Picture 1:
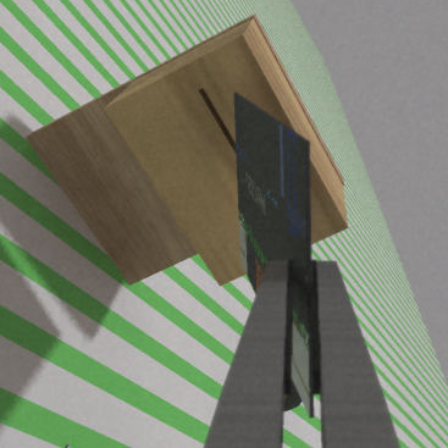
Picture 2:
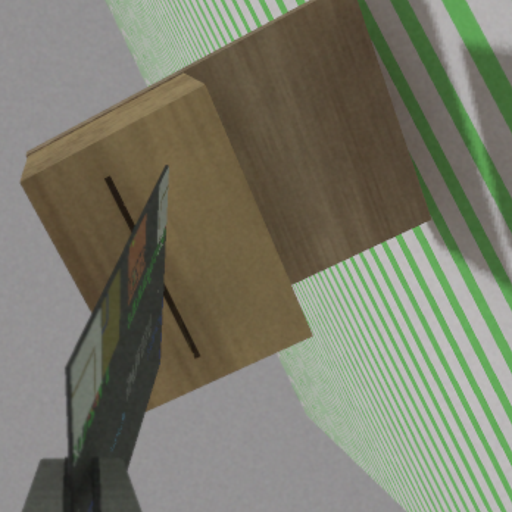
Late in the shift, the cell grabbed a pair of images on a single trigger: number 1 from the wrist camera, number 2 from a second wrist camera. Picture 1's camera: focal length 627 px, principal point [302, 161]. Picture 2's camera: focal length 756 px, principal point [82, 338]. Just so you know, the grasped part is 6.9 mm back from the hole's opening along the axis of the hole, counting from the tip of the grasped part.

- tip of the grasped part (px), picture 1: [238, 178]
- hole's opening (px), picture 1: [244, 163]
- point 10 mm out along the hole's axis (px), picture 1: [240, 174]
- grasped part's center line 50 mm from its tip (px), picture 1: [270, 227]
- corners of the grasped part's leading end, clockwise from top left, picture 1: [233, 96], [236, 96], [242, 255], [240, 256]
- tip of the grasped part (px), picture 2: [162, 271]
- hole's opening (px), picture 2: [154, 271]
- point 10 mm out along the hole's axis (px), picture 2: [158, 284]
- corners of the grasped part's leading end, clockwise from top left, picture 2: [165, 170], [169, 170], [160, 358], [157, 357]
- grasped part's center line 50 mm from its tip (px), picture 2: [121, 383]
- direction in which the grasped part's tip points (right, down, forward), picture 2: [0.25, -0.51, 0.82]
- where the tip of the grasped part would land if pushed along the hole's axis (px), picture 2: [159, 262]
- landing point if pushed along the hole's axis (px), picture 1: [240, 170]

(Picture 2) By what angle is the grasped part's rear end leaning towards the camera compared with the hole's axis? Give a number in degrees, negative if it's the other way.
-3

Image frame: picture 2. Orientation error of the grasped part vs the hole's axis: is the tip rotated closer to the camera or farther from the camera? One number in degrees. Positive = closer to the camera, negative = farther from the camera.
3

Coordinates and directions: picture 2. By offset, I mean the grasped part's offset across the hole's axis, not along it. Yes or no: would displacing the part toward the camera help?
No

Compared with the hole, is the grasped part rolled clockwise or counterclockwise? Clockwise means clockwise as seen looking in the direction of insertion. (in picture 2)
clockwise

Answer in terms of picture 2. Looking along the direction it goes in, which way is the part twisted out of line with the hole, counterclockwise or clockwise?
It's twisted 27° clockwise out of line.

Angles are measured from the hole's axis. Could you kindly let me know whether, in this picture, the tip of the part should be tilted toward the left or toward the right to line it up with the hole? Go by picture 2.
The tip should be tilted toward the left.

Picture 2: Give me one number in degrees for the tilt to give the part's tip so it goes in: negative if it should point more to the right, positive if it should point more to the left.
+17°
